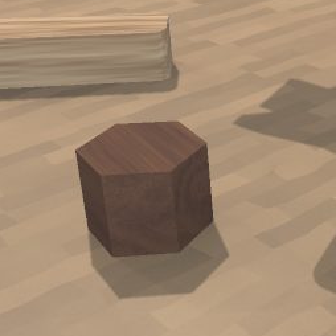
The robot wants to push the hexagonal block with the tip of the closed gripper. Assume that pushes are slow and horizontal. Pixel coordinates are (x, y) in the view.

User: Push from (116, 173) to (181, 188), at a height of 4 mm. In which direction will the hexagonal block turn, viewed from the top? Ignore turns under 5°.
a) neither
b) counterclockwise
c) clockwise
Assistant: c
